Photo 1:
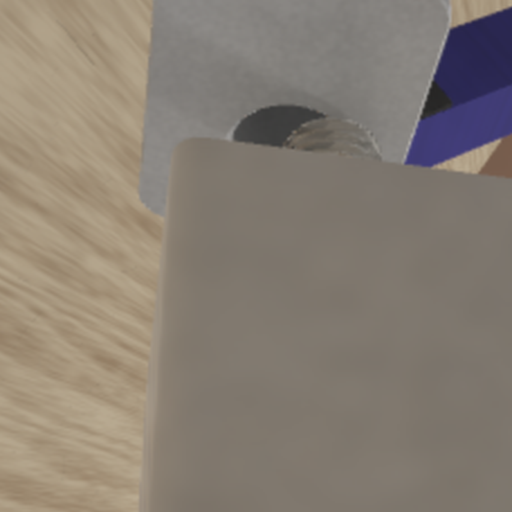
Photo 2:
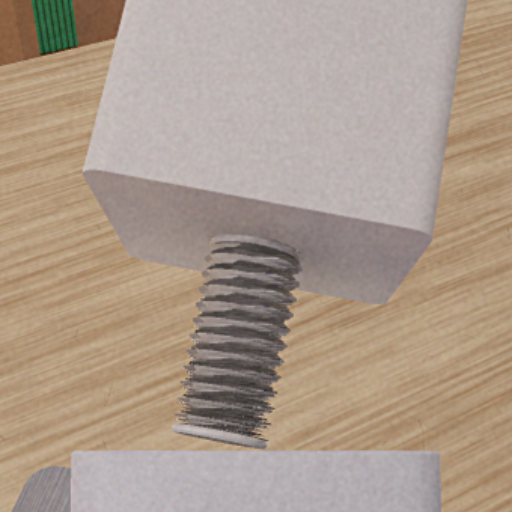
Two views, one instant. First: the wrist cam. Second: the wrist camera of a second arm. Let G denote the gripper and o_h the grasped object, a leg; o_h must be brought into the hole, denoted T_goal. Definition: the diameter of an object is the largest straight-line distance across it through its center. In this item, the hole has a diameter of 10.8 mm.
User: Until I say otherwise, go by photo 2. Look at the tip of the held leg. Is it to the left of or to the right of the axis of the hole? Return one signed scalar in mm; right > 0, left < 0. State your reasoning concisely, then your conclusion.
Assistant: Tip at (218, 440), hole at (213, 450)
Gap along the axis ≈ 1.0 mm
Pushed straight in, it lands at (218, 450)
Its miss has a component of 5.3 px right
Scale that way ≈ 9.92 px/mm
Offset = 5.3 / 9.92 = 0.5 mm
Final answer: 0.5
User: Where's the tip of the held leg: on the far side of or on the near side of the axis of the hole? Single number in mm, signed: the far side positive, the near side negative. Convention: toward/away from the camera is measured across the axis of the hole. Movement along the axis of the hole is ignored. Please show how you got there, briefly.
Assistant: Photo 2: tip at (218, 440), hole at (213, 450)
Photo 1: tip at (330, 156), hole at (287, 148)
Let g be the gap along the axis, d the offset away from photo 2's camera, and s the offset to the right in photo 2
s ≈ 0.5 mm
In photo 2 it looks 1.0 mm out along the axis: 1.0 g = 1.0
In photo 1 it looks 4.2 mm across the axis (right is positive): -0.99 d + 0.1 s = 4.2
Solving: g = 1.0 mm, d = -4.2 mm
Final answer: -4.2
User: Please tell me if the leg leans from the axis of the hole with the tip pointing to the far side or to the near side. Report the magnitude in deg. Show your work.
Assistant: If it were straight, the leg would be seen about 91° from end-on
It's seen about 92° from end-on
Its back end leans 92 - 91 = 1° to the far side, so its tip points to the near side
Final answer: Near side, 1°
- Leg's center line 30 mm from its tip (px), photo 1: (338, 387)
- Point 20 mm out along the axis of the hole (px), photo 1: (287, 320)
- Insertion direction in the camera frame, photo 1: [-0.03, -0.85, 0.53]
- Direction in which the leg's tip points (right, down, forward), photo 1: [-0.04, -0.73, 0.68]
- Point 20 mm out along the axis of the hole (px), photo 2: (214, 259)
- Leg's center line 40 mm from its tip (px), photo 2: (294, 59)
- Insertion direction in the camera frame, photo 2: [0.00, 1.00, -0.07]
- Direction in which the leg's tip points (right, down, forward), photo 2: [-0.19, 0.98, -0.10]
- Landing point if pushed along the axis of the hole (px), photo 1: (330, 148)
